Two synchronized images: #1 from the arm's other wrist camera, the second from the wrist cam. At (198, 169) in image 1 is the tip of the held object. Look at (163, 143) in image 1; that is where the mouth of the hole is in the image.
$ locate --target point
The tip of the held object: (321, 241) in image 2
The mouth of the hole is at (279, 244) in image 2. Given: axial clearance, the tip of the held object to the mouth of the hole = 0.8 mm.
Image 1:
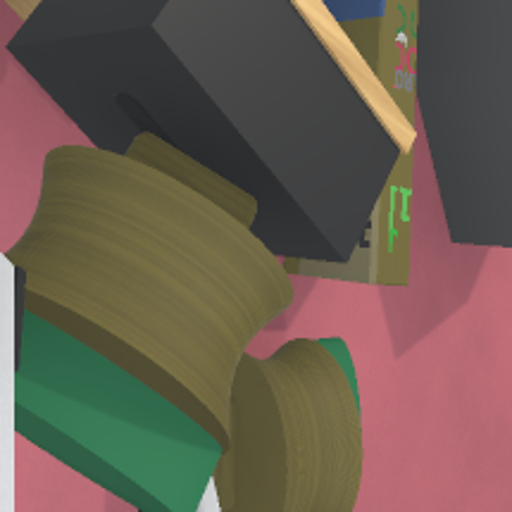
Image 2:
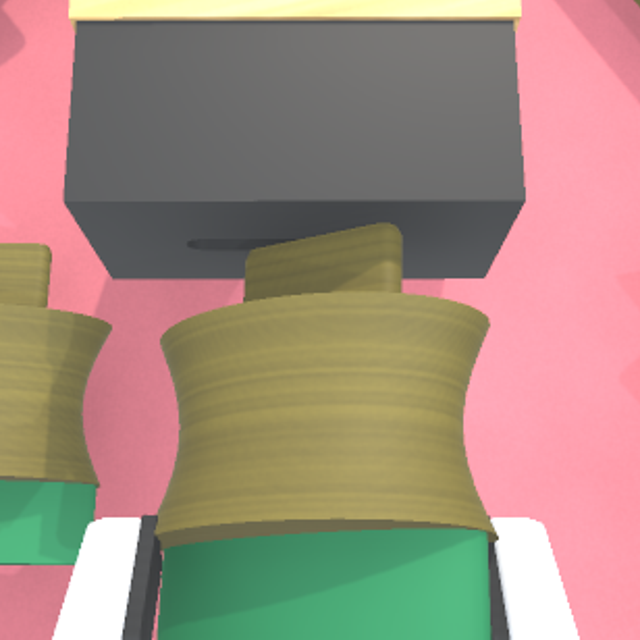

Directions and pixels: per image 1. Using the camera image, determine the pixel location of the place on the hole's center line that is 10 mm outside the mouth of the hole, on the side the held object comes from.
(135, 187)
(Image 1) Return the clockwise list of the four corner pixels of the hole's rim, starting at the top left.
(108, 94), (130, 92), (215, 190), (193, 189)
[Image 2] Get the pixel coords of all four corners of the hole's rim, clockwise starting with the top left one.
(185, 239), (371, 238), (370, 249), (189, 250)
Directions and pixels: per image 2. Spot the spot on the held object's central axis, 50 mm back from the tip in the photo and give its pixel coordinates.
(312, 623)
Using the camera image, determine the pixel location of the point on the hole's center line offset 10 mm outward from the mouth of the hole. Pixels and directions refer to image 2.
(278, 313)
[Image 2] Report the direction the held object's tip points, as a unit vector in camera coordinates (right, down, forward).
[0.02, -0.90, 0.44]
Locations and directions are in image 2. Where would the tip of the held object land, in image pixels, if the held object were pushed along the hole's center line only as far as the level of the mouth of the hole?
(321, 235)
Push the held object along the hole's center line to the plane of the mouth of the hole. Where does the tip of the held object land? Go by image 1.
(200, 165)
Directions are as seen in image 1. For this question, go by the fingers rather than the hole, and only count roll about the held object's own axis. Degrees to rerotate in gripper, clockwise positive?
+32°
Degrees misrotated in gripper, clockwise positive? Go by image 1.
-32°
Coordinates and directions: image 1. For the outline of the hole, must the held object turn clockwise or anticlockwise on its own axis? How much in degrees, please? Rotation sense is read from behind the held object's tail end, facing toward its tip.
clockwise, 32 deg
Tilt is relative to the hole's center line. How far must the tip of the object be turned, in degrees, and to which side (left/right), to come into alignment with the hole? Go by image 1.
2 degrees, right
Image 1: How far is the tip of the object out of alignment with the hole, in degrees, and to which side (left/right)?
2 degrees, left
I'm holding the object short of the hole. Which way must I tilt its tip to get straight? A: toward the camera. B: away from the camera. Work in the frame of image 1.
A
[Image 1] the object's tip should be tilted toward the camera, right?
yes
